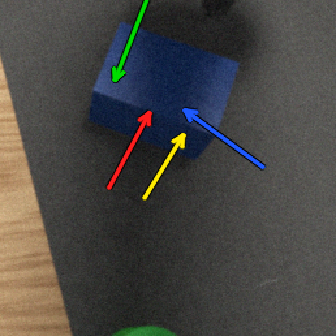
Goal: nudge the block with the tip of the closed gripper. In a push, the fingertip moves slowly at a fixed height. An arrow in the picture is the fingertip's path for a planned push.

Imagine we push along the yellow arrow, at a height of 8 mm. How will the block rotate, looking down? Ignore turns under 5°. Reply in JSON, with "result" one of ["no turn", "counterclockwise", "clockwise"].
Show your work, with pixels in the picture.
The push goes from [144, 197] to [183, 135].
In the picture, it goes mostly up.
The center of mass is at [159, 93]. Projected to the push's height, it's at [154, 103].
The push's line passes right of the center of mass.
Pushing up, right of the center of mass, turns it counterclockwise.
Answer: {"result": "counterclockwise"}
